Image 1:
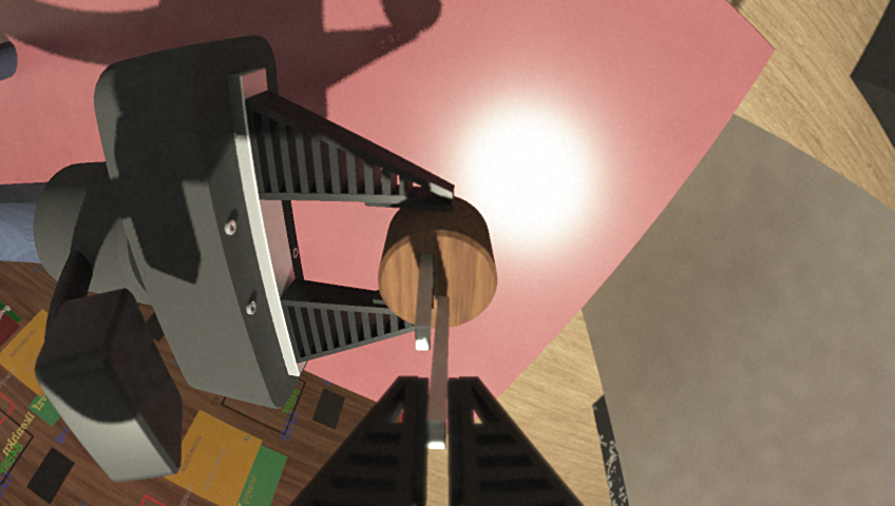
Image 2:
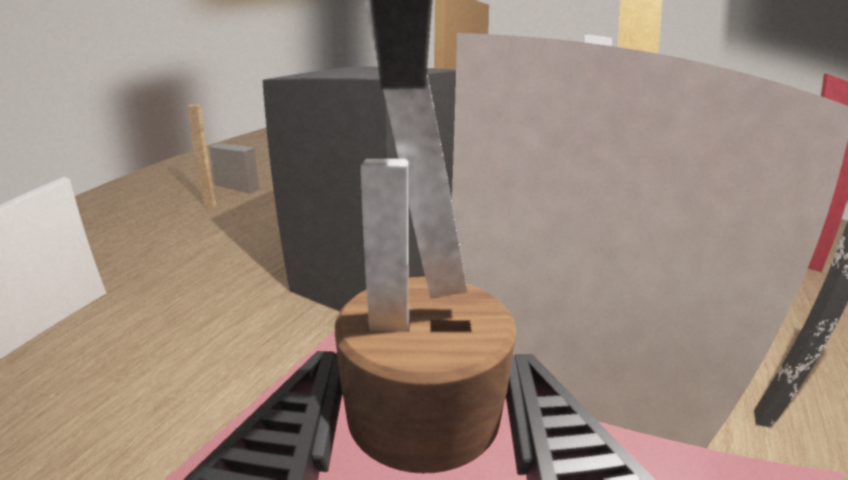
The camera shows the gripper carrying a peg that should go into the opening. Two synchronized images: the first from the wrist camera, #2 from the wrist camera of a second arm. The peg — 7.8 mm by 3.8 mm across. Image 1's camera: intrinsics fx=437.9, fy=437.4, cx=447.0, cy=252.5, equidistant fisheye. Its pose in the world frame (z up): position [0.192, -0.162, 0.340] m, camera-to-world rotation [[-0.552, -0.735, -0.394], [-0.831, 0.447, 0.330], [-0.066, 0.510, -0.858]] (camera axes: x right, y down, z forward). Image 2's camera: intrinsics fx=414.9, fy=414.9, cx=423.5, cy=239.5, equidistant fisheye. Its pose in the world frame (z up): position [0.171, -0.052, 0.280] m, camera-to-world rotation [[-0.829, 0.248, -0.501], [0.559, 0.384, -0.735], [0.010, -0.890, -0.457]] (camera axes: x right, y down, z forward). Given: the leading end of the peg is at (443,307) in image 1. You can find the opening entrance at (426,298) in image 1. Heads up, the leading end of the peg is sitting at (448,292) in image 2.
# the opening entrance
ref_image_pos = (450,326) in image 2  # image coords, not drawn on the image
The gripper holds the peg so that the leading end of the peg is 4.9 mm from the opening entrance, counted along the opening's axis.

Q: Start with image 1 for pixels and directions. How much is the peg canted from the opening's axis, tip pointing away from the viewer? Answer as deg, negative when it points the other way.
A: +11.8

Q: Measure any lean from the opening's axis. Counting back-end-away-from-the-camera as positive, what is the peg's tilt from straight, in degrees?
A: -11.8 degrees

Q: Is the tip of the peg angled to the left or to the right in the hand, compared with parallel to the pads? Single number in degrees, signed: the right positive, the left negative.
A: +1.6

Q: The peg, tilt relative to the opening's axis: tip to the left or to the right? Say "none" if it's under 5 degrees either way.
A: none

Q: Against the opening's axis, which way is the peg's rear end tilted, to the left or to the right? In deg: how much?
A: left, 1.8 degrees

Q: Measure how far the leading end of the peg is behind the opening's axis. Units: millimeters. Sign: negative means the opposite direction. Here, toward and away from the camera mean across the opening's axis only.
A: -0.4

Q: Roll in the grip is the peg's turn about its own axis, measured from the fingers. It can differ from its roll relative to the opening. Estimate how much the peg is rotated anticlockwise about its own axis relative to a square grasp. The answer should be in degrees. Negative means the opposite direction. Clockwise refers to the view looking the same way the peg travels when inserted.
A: -0.2
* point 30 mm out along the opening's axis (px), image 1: (423,364)
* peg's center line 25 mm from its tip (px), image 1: (441,348)
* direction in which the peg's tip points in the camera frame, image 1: [0.02, -0.32, 0.95]
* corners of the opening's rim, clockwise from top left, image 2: (429,319), (470,320), (472,332), (429,332)
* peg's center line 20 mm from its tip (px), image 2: (430,202)
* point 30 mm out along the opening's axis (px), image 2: (457,181)
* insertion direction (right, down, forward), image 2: [-0.01, 0.92, 0.39]
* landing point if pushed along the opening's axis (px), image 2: (447,311)
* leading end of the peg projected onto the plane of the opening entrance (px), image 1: (443,297)

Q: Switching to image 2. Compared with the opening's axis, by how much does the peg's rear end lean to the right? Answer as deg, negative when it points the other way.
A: -11.7

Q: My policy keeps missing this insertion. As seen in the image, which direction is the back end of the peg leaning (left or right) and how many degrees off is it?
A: Left, 11.7 degrees
